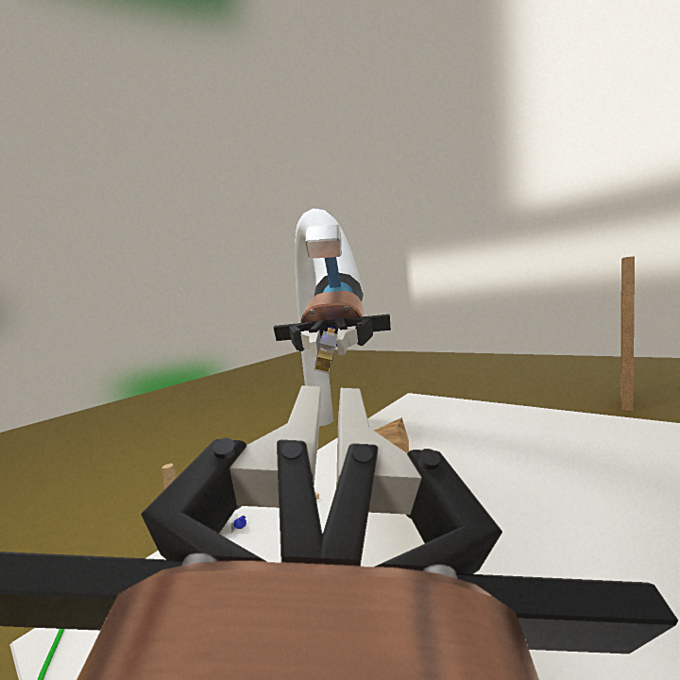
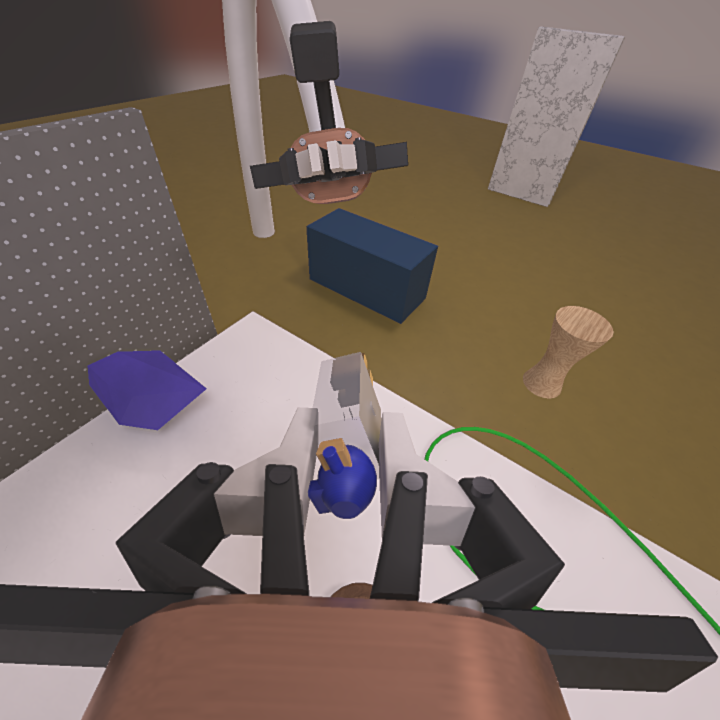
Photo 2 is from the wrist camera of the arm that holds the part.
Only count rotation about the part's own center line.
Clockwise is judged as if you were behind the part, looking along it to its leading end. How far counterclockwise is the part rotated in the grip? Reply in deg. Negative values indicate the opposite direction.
20
